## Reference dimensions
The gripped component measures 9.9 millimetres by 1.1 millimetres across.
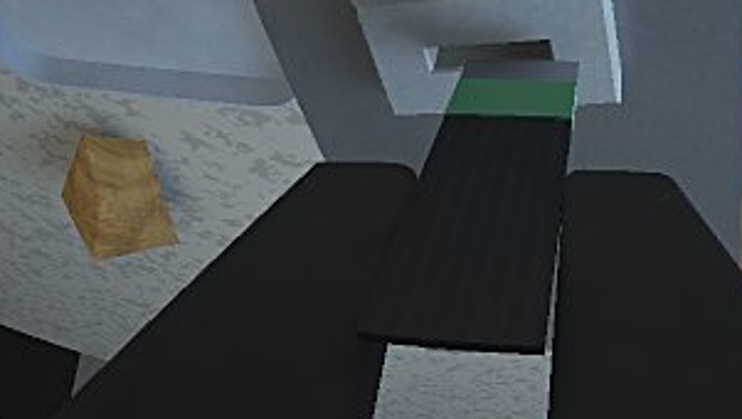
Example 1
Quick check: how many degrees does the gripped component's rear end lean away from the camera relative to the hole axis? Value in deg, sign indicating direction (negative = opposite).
-15

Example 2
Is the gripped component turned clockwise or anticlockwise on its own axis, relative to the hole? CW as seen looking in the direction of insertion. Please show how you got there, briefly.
Across its tip, its midline runs from [468, 64] to [579, 67]
Matched to the hole, that would run from [468, 70] to [579, 61]
So it's rolled about 7° clockwise
Answer: Clockwise

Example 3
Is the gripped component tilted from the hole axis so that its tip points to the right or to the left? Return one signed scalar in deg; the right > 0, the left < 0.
4

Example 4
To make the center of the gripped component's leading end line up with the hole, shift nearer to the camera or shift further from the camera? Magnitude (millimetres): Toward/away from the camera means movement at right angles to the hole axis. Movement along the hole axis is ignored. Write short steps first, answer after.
Tip at [523, 65], hole at [488, 56]
Gap along the axis ≈ 1.7 mm
Pushed straight in, it lands at [525, 53]
Its miss has a component of 10.0 px nearer to the camera
Scale that way ≈ 8.43 px/mm
Offset = 10.0 / 8.43 = 1.2 mm
Answer: Further, 1.2 mm

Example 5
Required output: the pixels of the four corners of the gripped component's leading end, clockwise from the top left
[467, 58], [579, 61], [579, 72], [468, 70]

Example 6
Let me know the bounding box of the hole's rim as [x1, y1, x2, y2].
[426, 41, 551, 70]

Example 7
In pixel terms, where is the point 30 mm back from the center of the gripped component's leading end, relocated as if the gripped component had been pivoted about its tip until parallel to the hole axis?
[480, 374]

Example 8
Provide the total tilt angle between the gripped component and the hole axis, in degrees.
15 degrees
